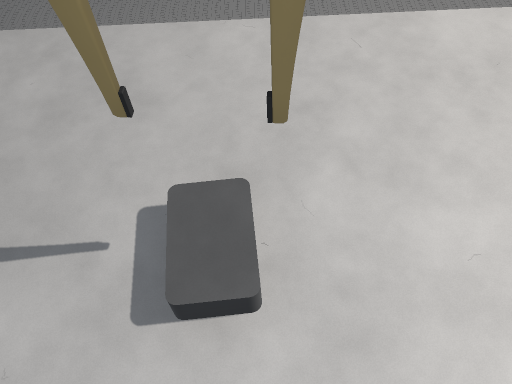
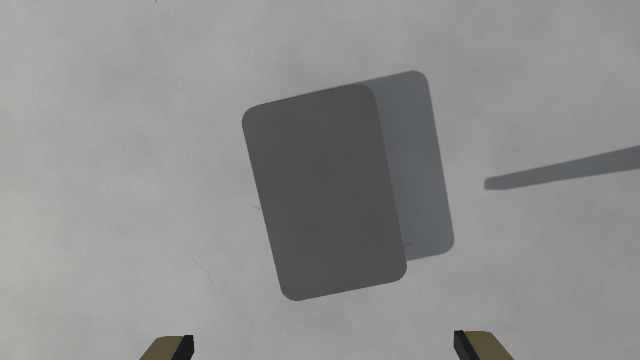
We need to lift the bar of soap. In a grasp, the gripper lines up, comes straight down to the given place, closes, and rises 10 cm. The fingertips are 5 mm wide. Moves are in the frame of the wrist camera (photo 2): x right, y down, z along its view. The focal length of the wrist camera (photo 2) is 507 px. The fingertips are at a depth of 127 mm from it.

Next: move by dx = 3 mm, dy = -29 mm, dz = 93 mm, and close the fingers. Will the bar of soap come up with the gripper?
Yes
